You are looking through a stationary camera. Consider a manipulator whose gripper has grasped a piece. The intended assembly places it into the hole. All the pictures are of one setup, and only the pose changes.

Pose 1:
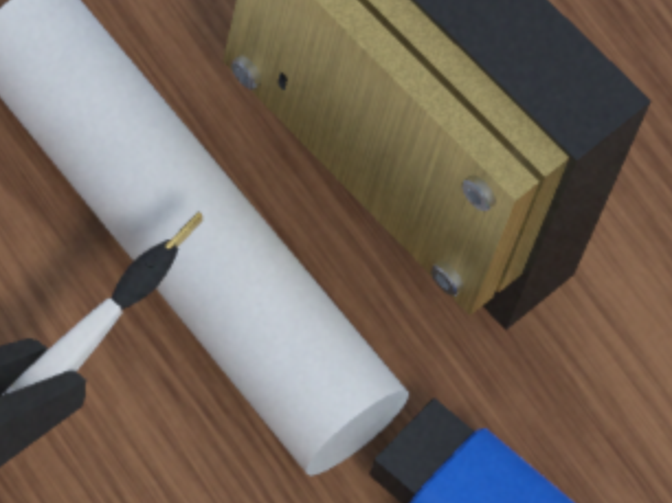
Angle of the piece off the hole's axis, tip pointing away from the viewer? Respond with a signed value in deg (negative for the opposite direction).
-10
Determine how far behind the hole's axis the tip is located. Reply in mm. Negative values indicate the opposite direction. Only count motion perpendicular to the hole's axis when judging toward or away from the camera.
-3.5
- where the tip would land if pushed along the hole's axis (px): (324, 119)
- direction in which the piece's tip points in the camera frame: [0.70, -0.70, 0.15]

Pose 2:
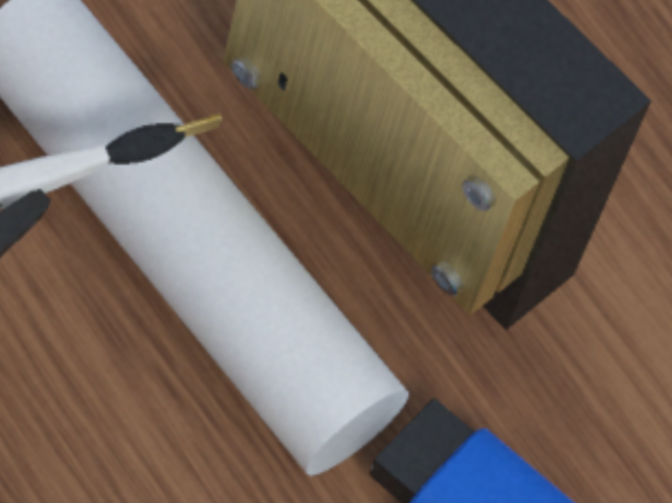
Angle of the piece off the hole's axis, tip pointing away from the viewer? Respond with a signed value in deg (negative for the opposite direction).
-3
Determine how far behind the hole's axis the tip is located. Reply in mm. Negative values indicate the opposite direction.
-3.2
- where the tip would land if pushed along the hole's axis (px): (284, 70)
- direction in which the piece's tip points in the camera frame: [0.94, -0.28, 0.21]

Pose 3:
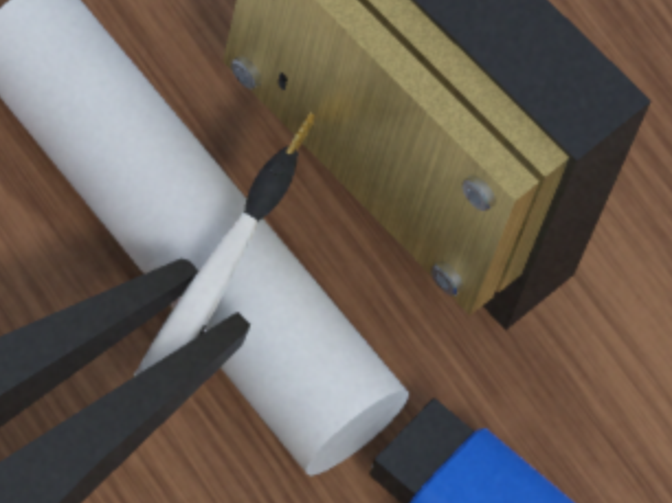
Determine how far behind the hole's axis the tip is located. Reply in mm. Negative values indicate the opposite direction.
-1.6
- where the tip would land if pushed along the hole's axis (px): (314, 115)
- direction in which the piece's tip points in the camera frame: [0.53, -0.81, 0.24]

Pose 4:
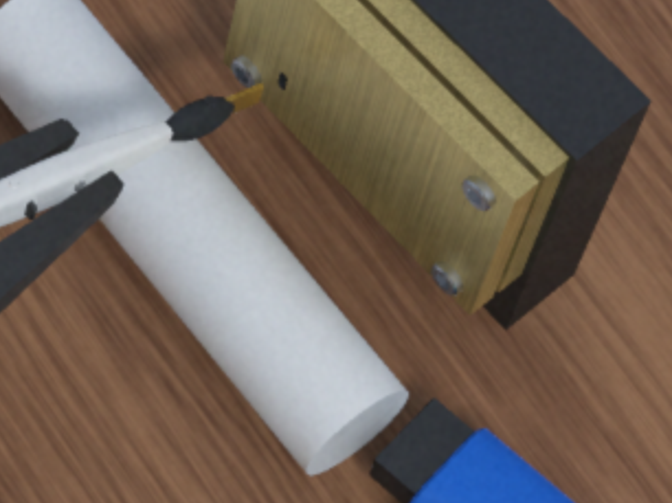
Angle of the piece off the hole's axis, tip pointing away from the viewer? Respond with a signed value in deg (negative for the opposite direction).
14
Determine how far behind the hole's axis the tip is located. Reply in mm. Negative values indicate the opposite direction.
-2.5
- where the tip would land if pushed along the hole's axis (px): (284, 73)
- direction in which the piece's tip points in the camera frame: [0.81, -0.30, 0.51]

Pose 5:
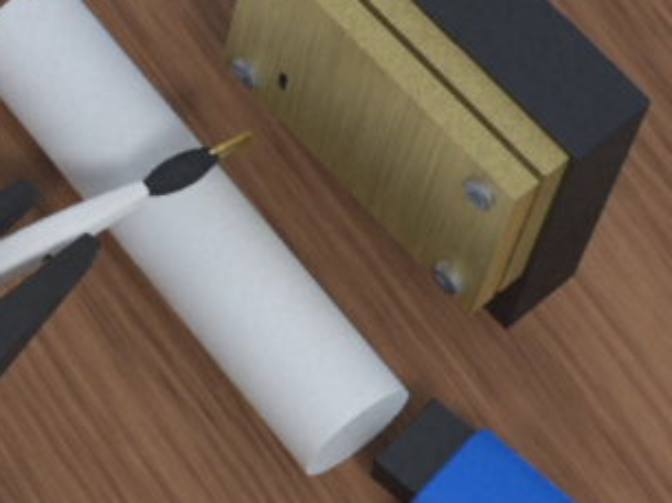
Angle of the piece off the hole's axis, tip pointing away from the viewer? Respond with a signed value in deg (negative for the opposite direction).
-3
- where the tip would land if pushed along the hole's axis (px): (295, 101)
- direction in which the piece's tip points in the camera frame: [0.88, -0.42, 0.24]

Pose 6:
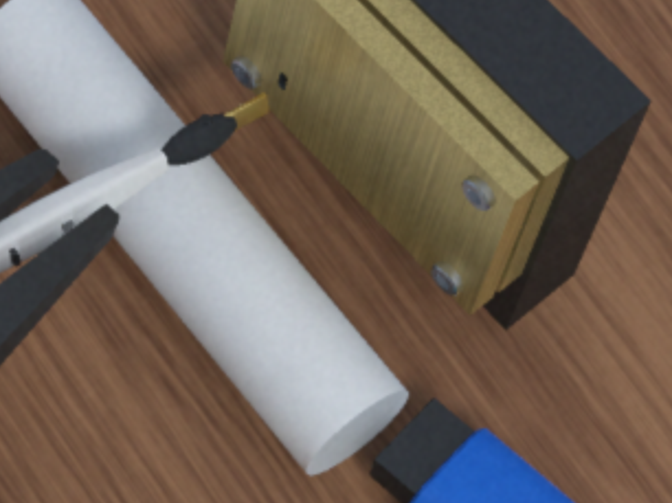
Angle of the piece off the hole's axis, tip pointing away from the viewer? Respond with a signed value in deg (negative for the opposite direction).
-2
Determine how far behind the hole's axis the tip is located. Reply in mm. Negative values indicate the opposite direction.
-3.0
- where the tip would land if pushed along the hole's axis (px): (292, 82)
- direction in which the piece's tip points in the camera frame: [0.86, -0.44, 0.25]

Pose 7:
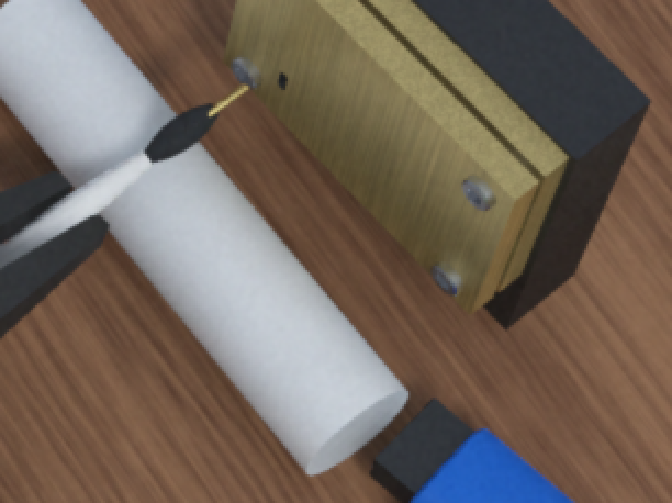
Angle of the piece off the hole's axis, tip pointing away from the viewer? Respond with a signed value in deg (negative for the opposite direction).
-21
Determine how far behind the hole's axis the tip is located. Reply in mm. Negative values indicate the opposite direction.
0.5
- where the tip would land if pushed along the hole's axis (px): (270, 67)
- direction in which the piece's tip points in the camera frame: [0.81, -0.59, -0.04]

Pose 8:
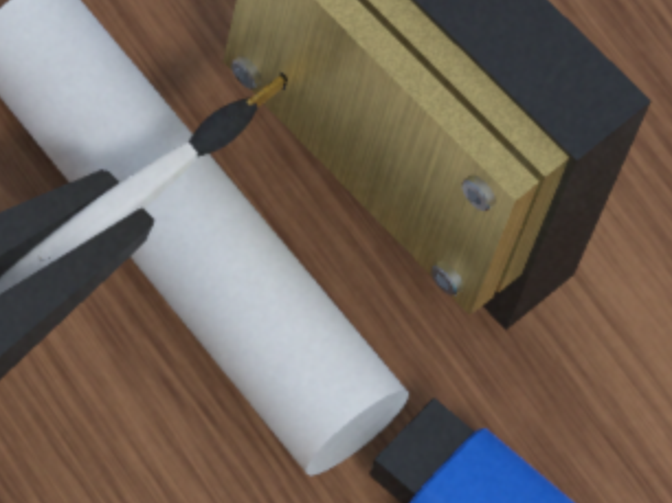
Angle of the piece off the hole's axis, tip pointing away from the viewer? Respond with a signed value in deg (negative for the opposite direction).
0
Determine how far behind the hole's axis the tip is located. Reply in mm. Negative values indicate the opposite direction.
0.0
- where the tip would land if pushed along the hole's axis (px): (282, 80)
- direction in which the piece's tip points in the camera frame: [0.77, -0.55, 0.31]
